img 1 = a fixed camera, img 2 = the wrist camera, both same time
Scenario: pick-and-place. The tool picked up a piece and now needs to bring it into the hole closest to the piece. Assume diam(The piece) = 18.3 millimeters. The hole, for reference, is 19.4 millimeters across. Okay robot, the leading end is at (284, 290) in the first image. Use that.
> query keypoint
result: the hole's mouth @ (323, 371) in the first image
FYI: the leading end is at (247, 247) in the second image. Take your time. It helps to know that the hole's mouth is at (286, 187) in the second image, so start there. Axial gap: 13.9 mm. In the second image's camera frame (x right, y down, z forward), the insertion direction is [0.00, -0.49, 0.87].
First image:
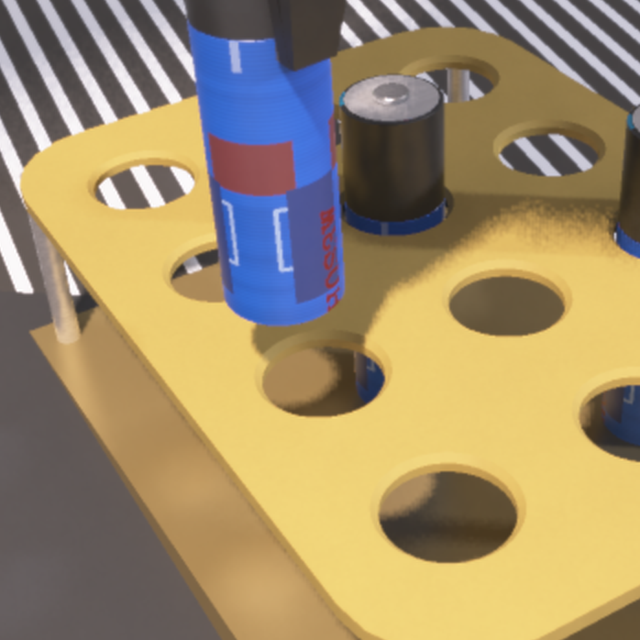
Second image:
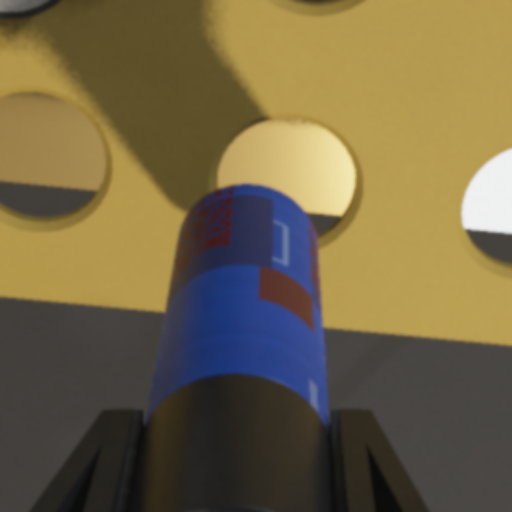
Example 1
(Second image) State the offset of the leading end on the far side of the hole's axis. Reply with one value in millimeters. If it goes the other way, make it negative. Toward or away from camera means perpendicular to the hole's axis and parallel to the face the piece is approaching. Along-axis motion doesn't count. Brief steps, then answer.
The second image: leading end at (247, 247), hole at (286, 187)
The first image: leading end at (284, 290), hole at (323, 371)
Let g be the gap along the axis, d the offset away from the second image's camera, and s the offset to the right in the second image
s ≈ -5.0 mm
In the second image it looks 7.7 mm out along the axis: 0.39 g + 0.92 d + 0.03 s = 7.7
In the first image it looks 12.6 mm out along the axis: 0.77 g - 0.33 d - 0.54 s = 12.6
Solving: g = 14.0 mm, d = 2.6 mm
So: 2.6
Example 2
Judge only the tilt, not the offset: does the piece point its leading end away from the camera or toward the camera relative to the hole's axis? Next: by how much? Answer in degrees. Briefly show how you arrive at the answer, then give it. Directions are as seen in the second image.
If it were straight, the piece would be seen about 26° from end-on
It's seen about 26° from end-on
Its tail end leans 26 - 26 = 0°
So: 0 degrees
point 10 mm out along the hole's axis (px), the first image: (319, 320)
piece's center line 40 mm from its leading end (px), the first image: (260, 46)
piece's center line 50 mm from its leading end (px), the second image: (234, 482)
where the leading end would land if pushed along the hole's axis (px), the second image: (250, 203)
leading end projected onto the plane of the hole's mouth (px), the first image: (291, 362)
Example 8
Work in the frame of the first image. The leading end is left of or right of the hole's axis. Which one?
left
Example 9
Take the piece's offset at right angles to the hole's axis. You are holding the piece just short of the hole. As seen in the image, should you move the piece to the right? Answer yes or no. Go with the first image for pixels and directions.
Yes
